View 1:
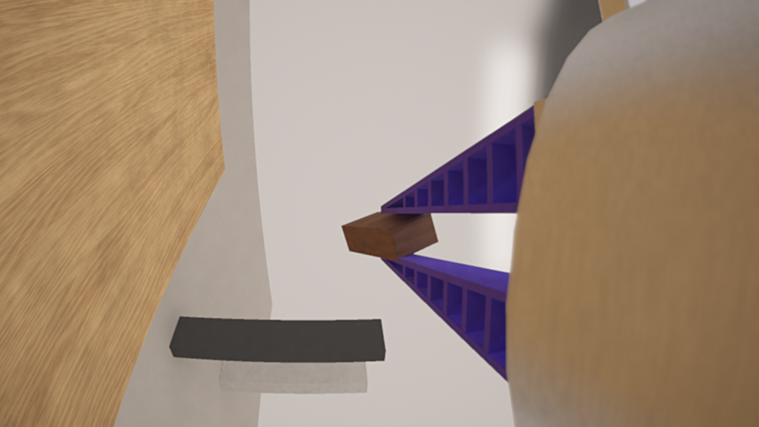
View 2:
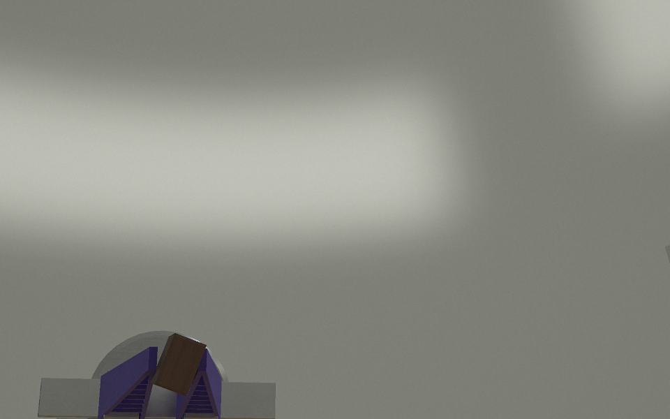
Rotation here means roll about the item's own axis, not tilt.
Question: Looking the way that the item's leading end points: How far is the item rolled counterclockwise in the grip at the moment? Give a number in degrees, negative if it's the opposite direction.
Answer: 19
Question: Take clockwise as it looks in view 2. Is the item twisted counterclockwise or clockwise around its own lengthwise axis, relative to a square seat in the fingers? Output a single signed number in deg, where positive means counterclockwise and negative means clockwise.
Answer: -19
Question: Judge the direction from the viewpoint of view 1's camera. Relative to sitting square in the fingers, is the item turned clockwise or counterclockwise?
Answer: Counterclockwise
